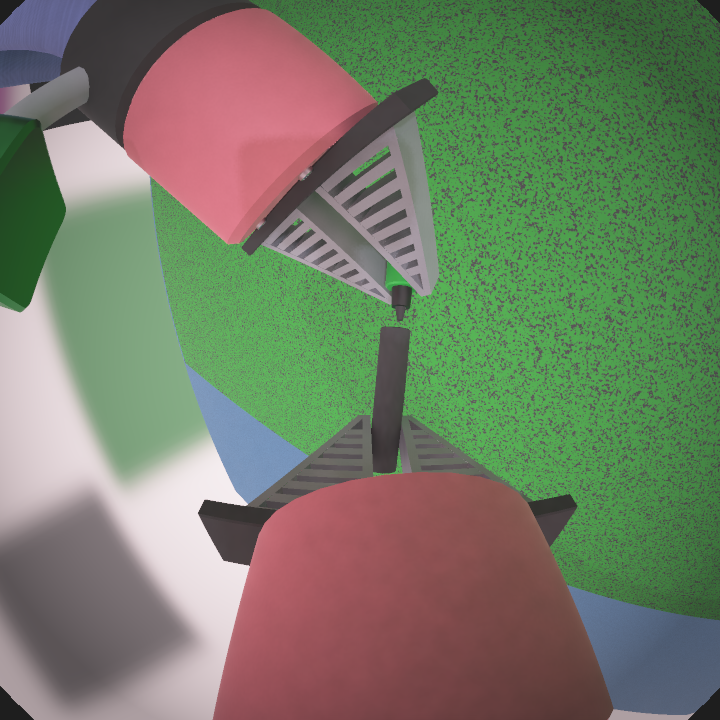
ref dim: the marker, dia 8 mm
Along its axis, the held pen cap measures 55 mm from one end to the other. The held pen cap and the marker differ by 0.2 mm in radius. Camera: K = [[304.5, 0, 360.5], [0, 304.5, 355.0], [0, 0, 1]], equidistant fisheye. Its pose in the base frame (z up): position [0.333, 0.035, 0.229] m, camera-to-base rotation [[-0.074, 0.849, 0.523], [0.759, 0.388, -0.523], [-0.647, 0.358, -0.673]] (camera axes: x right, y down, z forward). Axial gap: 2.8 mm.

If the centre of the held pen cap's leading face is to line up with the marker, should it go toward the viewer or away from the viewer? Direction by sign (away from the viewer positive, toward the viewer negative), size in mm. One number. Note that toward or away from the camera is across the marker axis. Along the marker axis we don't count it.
-3

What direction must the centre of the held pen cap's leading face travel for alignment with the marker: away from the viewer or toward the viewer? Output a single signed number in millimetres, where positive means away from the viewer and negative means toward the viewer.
-3

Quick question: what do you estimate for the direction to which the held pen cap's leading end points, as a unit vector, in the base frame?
[-0.84, -0.33, -0.44]

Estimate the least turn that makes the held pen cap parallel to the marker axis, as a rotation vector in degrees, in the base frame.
[0, -3, 2]

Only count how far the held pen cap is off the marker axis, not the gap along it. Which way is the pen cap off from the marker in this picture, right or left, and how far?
Left, 1 mm

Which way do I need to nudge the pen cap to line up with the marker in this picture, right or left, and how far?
Right, 1 mm

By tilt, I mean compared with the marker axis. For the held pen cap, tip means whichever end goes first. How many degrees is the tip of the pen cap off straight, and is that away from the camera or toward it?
4°, toward the camera

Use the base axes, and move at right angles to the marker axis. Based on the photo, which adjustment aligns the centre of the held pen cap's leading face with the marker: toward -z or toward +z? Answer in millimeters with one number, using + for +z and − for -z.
1

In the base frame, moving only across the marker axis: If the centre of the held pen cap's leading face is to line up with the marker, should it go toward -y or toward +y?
+y
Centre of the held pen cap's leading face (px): (395, 328)
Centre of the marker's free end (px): (399, 320)
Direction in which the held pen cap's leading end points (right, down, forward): [0.09, -1.00, 0.03]
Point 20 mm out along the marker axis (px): (395, 373)
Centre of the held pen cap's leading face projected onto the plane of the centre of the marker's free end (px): (396, 321)
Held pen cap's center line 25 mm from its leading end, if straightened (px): (390, 393)
